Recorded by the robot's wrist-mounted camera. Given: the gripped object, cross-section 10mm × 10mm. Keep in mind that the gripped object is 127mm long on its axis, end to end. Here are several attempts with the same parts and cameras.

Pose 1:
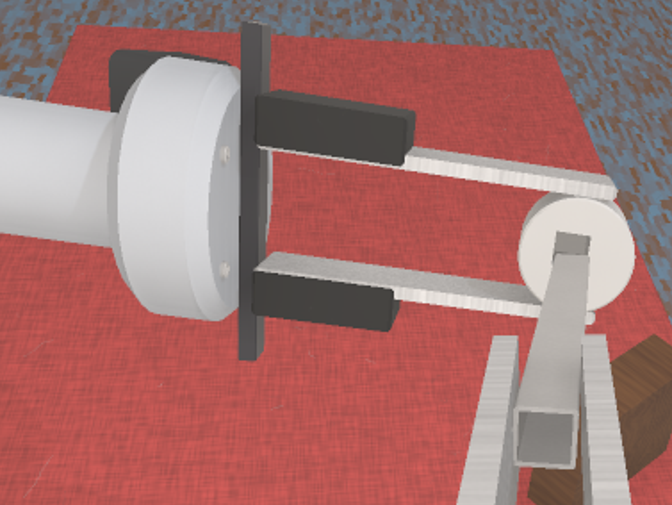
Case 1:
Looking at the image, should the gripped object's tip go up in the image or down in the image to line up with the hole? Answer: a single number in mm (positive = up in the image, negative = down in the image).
1.5

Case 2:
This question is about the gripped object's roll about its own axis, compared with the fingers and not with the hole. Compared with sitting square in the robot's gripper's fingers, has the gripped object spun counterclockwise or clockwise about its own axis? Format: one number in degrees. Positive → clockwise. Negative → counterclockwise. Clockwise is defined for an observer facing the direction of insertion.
4

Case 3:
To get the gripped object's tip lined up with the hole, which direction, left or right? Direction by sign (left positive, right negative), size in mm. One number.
0.0

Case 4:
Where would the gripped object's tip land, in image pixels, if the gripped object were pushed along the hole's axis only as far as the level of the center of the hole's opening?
[570, 255]

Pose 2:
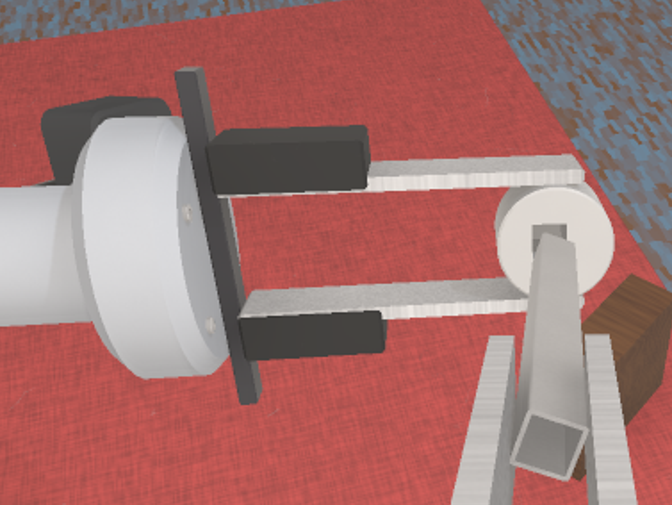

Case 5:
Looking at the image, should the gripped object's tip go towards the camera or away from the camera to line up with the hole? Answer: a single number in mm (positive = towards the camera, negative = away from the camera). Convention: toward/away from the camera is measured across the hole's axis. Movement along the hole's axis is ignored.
-2.3

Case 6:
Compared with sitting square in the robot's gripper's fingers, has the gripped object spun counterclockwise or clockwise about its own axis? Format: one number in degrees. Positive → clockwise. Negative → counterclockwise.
20

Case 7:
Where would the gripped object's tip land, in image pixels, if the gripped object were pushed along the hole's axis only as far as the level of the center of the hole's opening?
[548, 234]

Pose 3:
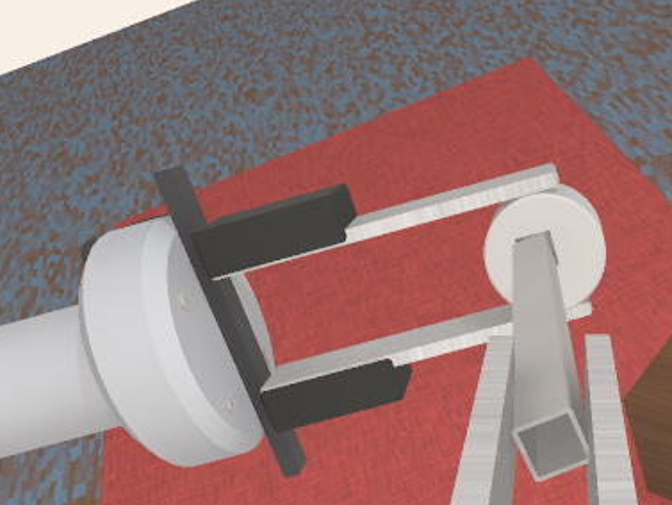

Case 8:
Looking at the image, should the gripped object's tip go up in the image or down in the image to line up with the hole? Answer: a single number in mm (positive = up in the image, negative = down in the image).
-1.5

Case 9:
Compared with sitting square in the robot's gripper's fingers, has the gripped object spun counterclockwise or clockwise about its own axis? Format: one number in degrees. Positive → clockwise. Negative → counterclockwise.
-22

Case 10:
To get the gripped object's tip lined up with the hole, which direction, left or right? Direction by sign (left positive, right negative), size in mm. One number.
-0.6

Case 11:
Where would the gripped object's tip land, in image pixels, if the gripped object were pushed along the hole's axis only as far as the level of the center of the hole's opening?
[534, 247]

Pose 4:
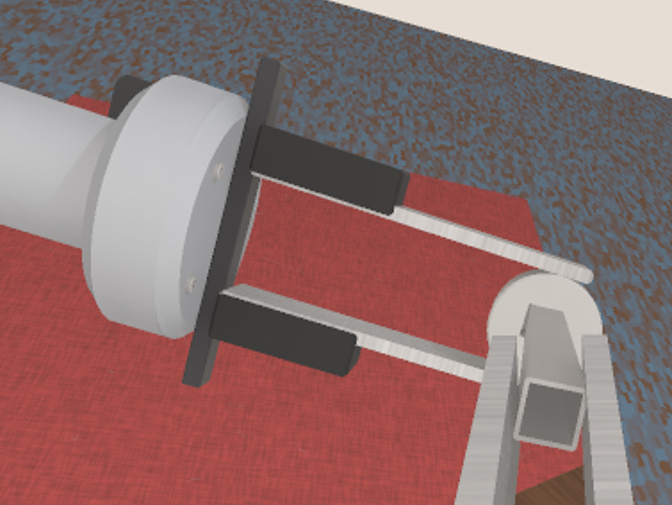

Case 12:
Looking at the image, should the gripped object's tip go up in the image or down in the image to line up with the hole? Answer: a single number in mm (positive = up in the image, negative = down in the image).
-2.4

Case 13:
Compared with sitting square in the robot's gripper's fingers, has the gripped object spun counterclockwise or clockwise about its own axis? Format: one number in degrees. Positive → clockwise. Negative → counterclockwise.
13

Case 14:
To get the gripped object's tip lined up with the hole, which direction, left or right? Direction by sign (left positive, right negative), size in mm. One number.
0.8

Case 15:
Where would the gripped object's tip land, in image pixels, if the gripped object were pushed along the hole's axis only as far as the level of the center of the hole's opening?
[543, 317]

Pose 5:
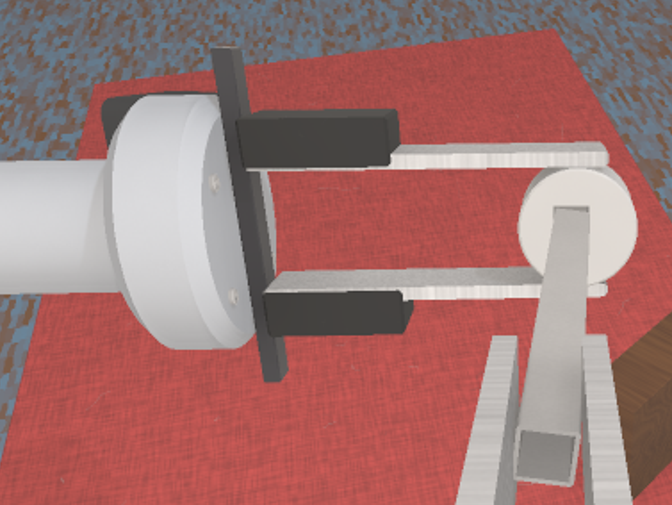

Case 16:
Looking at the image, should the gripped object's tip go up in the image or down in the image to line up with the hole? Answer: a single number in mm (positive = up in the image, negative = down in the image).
-3.1

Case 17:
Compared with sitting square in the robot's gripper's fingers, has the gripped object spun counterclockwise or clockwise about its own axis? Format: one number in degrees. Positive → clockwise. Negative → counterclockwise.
7

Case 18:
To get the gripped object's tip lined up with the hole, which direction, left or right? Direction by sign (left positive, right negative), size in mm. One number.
-0.1

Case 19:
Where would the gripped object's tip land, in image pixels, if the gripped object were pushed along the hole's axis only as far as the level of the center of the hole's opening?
[571, 214]

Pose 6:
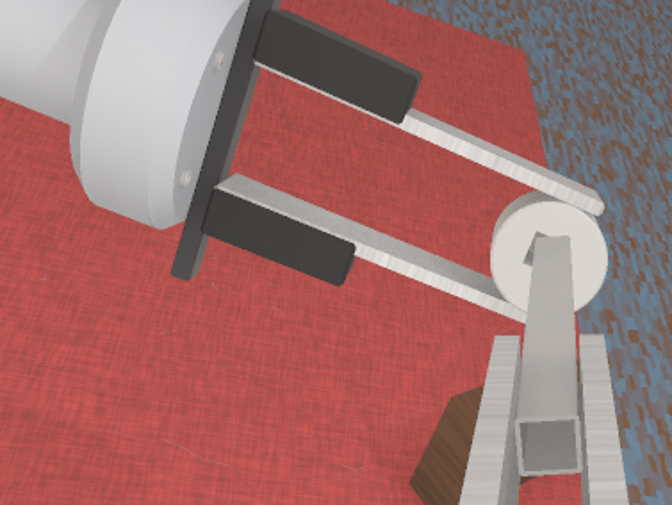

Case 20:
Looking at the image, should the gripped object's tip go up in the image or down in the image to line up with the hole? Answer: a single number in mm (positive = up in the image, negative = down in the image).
-4.2

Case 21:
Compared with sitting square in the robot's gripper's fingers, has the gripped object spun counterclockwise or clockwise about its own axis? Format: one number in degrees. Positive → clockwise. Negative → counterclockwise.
-3

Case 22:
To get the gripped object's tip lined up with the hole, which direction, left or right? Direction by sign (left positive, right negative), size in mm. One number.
1.9

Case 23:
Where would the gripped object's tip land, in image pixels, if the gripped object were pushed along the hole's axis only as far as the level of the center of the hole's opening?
[551, 240]

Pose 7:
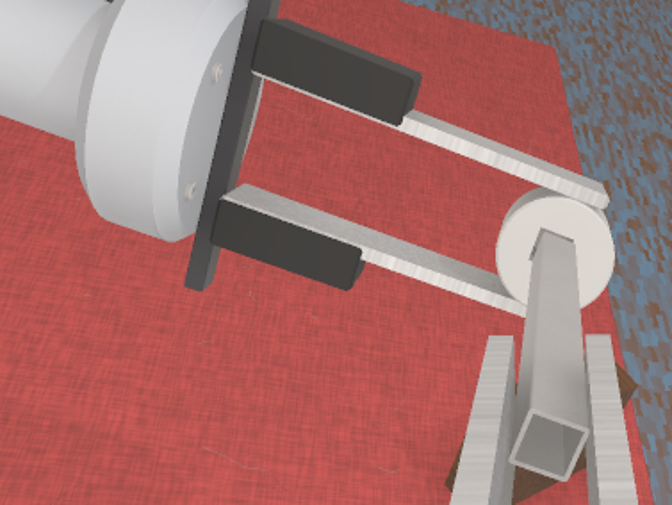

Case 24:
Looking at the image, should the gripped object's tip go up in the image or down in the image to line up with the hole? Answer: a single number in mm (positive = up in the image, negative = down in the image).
-2.4

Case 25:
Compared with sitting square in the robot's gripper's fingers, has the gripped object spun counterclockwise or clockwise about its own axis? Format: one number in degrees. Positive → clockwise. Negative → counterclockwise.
22

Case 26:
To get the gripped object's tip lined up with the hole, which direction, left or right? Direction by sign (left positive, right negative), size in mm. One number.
0.9

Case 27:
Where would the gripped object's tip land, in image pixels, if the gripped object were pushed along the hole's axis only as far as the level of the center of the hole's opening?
[554, 242]

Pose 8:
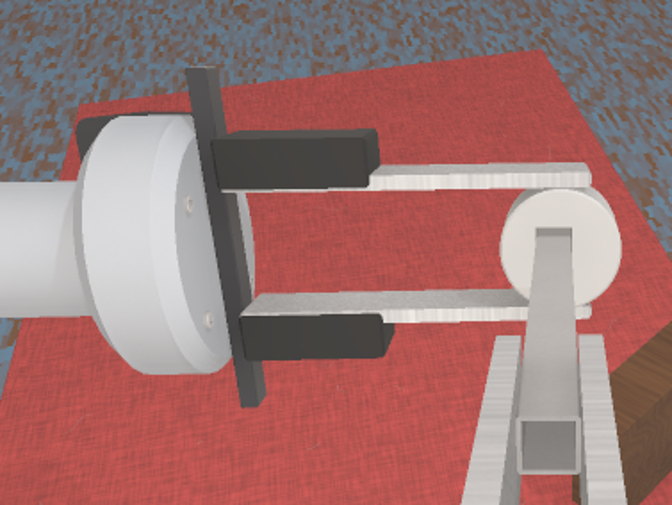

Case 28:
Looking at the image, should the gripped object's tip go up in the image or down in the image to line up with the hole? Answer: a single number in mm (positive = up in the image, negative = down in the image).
0.0

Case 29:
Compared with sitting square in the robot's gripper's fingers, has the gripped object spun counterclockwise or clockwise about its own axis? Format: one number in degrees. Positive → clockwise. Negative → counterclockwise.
0

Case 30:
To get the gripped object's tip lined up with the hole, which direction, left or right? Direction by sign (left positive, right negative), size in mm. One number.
0.0

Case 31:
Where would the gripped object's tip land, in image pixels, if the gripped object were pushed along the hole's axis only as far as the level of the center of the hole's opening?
[553, 245]
